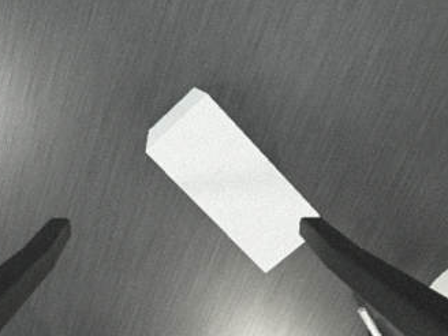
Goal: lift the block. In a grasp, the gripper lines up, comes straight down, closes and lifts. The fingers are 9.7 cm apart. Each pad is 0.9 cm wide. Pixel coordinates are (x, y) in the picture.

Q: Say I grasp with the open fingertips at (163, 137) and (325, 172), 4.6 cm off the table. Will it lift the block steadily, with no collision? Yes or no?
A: No
